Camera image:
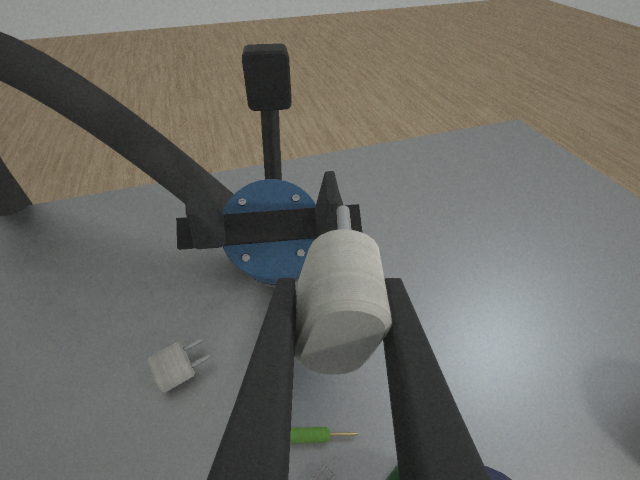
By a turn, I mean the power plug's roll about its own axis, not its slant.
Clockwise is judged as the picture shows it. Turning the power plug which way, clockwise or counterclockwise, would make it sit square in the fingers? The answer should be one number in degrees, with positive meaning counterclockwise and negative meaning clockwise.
15
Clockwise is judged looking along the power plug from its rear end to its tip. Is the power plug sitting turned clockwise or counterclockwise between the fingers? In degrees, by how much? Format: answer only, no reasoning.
15° clockwise
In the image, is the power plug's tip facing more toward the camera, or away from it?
Away
